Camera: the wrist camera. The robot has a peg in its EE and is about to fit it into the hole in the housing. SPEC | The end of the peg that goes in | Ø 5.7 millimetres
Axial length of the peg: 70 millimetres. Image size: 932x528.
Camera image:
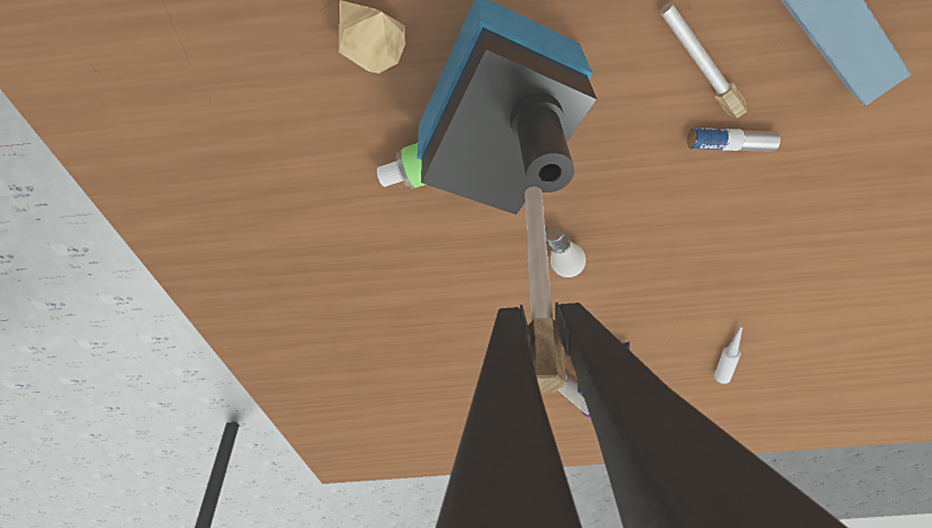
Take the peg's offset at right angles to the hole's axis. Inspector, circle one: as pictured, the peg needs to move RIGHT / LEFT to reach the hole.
Right

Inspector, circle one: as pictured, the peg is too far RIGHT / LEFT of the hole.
Left

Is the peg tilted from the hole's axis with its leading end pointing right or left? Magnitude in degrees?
right, 5°

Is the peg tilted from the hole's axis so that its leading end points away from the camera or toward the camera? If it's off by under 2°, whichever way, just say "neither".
neither

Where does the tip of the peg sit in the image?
(533, 193)

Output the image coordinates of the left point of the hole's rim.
(539, 176)

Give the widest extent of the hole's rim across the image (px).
22 px

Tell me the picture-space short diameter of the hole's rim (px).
17 px

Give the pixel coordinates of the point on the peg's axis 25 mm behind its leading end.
(537, 248)

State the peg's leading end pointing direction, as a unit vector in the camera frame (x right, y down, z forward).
[0.04, -0.76, 0.65]

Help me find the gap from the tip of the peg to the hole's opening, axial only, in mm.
8.6 mm

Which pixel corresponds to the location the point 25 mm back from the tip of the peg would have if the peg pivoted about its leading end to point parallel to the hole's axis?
(544, 246)

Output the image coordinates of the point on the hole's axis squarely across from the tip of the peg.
(554, 189)

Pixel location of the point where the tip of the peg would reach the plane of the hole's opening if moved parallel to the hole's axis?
(530, 177)
